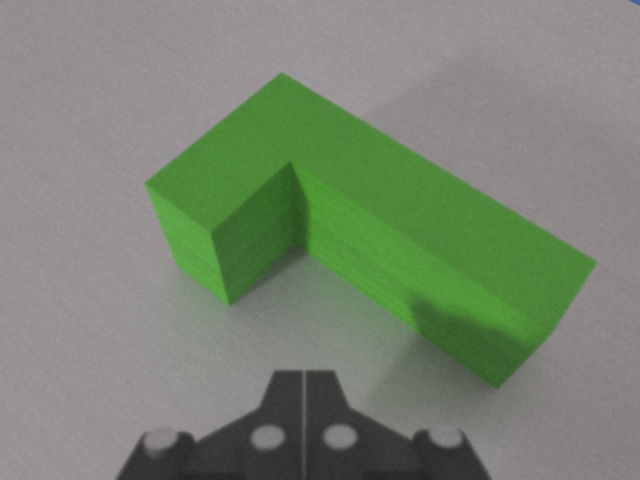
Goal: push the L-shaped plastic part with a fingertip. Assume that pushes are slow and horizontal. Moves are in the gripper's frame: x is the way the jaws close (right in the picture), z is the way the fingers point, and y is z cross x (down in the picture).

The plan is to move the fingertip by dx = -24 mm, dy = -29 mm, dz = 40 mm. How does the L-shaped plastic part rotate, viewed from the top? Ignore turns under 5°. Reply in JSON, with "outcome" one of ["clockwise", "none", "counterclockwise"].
{"outcome": "clockwise"}

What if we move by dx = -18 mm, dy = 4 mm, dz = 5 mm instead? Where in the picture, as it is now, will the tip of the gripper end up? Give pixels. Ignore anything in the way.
[209, 415]
